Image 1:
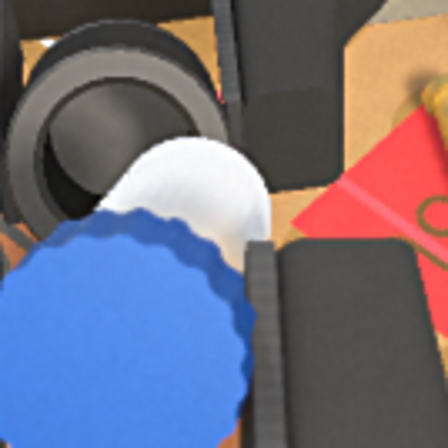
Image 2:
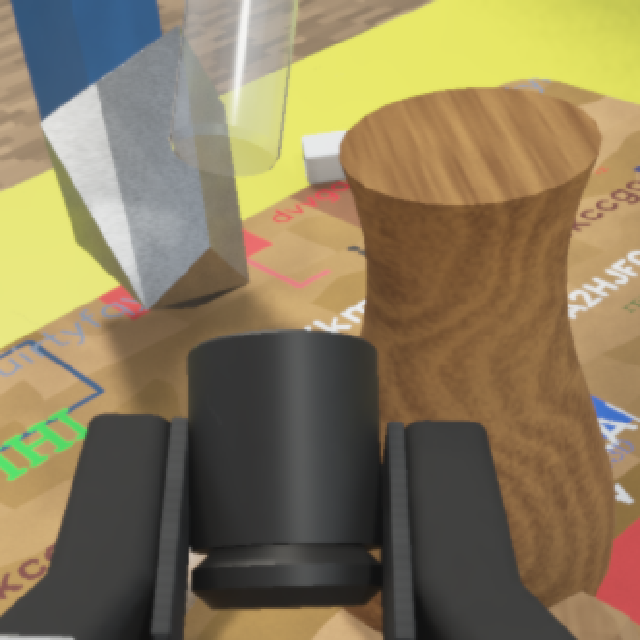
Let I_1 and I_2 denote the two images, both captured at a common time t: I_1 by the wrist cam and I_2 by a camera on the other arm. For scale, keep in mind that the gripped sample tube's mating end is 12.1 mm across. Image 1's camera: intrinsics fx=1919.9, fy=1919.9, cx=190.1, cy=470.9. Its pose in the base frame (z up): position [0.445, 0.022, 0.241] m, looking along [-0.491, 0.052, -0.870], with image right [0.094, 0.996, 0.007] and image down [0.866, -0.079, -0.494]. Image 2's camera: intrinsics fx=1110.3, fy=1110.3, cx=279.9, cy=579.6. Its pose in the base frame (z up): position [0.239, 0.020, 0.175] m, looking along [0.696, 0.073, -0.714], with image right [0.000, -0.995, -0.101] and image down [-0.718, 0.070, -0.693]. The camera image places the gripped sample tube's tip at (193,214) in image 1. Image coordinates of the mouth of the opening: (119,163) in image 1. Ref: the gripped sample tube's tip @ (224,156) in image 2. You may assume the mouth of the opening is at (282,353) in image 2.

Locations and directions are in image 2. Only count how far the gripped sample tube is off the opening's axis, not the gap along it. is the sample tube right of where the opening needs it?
no

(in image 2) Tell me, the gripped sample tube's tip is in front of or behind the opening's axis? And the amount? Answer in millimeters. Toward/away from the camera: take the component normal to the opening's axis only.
behind, 1.2 mm

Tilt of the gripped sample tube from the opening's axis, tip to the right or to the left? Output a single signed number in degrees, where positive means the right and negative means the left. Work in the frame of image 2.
-8

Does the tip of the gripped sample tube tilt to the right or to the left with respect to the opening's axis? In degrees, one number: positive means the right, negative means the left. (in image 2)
-8
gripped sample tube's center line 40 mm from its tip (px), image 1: (122,345)
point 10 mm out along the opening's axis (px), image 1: (119,183)
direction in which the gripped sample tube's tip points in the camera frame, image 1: [0.10, -0.31, 0.94]
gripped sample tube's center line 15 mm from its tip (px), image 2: (239,19)
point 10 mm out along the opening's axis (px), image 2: (279,260)
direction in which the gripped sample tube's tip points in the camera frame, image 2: [-0.11, 0.99, -0.02]
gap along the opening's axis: 21.8 mm
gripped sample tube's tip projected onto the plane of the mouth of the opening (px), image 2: (229,357)
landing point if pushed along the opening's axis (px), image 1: (185,166)
